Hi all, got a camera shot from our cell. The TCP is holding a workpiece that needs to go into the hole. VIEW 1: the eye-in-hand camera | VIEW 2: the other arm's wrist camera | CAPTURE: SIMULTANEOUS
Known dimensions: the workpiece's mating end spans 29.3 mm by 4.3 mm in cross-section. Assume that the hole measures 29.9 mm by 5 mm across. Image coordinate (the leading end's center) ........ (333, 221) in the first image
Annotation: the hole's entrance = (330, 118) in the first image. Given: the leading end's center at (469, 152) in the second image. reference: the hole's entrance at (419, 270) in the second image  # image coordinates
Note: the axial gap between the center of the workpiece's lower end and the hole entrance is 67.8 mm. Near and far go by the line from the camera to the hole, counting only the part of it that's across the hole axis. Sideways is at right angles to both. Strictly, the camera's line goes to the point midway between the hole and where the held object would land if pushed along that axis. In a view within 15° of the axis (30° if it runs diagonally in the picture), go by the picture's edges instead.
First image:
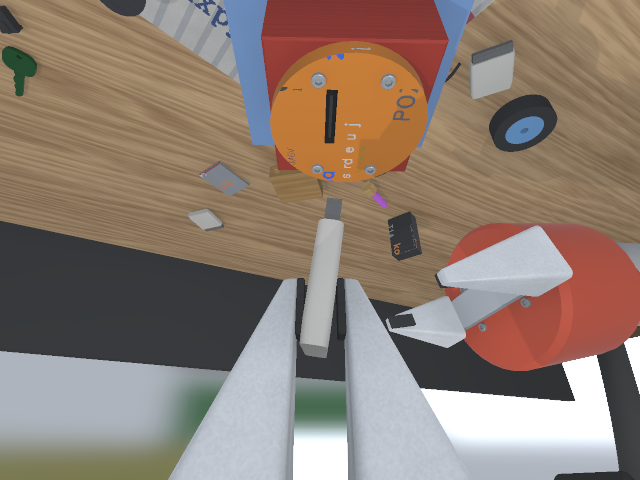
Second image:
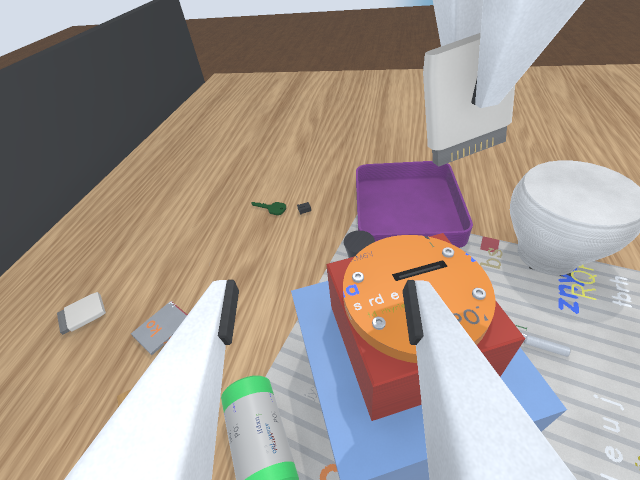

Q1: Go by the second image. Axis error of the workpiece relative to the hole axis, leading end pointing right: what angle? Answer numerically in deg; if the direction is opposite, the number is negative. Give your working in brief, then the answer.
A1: Leading end at (469, 152)
30 mm back along its center line: (470, 74)
If it were straight, that would be at (487, 74)
The difference has a component of 17.5 px left
At about 3.13 px/mm, that's 17.5 / 3.13 = 5.6 mm
Its tail end leans asin(5.6 / 30) = 11° that way, so its leading end points right
So: 11
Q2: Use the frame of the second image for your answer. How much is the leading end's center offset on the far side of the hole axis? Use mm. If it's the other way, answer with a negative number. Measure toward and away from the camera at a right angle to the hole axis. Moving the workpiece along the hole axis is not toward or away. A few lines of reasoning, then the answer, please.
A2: The second image: leading end at (469, 152), hole at (419, 270)
The first image: leading end at (333, 221), hole at (330, 118)
Let g be the gap along the axis, d the offset away from the second image's camera, and s the offset to the right in the second image
s ≈ 10.3 mm
In the second image it looks 50.1 mm out along the axis: 0.65 g + 0.76 d - 0.03 s = 50.1
In the first image it looks 31.6 mm out along the axis: 0.62 g - 0.5 d - 0.6 s = 31.6
Solving: g = 67.7 mm, d = 8.4 mm
So: 8.4
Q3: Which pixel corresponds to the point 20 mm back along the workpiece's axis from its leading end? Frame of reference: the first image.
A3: (325, 279)
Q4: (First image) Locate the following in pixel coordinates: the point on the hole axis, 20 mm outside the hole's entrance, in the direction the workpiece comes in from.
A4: (331, 148)
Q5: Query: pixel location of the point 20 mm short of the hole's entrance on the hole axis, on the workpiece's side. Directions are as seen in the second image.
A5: (424, 244)
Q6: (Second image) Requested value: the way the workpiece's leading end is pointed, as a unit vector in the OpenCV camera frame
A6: [0.25, 0.75, 0.61]
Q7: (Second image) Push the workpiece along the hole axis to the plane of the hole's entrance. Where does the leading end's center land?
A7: (442, 263)
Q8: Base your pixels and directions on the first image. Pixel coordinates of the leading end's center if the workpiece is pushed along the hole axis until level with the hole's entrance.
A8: (330, 93)
